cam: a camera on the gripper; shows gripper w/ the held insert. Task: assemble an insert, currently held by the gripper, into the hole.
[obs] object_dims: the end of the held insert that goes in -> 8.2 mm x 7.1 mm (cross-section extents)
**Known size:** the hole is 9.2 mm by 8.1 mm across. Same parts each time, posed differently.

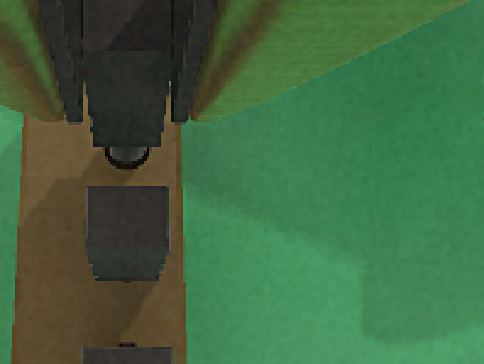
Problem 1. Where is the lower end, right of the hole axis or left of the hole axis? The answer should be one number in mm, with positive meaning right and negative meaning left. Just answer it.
0.0

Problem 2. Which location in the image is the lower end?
x=127, y=142

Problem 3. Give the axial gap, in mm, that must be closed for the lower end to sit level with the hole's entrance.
2.8 mm

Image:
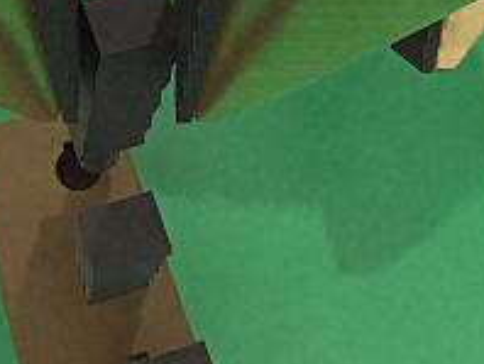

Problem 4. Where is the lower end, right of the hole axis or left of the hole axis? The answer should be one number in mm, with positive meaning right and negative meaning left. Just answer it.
3.1

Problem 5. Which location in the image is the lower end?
x=97, y=153

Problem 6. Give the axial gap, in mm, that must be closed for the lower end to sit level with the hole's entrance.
4.7 mm
